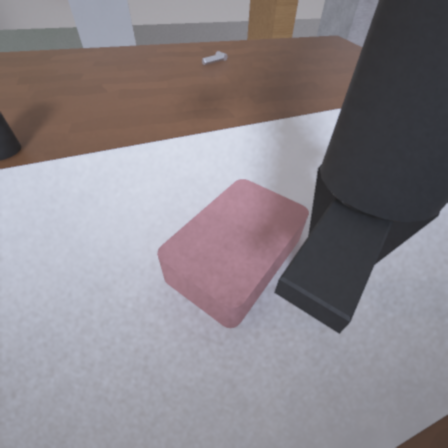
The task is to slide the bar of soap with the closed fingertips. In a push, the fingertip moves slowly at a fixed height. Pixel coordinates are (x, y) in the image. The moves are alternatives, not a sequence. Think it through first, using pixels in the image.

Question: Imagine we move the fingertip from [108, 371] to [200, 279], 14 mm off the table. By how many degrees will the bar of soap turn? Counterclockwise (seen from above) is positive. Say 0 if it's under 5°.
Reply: Center of mass: [237, 243]
The line of the push goes through the center of mass.
That leaves almost no lever to turn it.
Answer: 0

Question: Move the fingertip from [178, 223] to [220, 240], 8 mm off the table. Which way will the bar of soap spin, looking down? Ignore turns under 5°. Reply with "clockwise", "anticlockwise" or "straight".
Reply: Center of mass: [237, 243]
The line of the push goes through the center of mass.
That leaves almost no lever to turn it.
Answer: straight

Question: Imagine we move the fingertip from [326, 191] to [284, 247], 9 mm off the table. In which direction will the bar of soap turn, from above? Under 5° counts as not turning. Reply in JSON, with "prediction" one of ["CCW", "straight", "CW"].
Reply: Center of mass: [237, 243]
Looking along the push, its line passes 24 mm left of the center of mass.
Pushing on the left turns it clockwise.
Answer: {"prediction": "CW"}

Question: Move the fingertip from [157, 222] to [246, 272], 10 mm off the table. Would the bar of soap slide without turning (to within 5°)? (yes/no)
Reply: Center of mass: [237, 243]
Looking along the push, its line passes 14 mm right of the center of mass.
Pushing on the right turns it counterclockwise.
Answer: no

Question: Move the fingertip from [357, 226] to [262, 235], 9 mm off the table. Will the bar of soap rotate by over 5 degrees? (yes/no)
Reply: Center of mass: [237, 243]
Looking along the push, its line passes 7 mm right of the center of mass.
Pushing on the right turns it counterclockwise.
Answer: yes
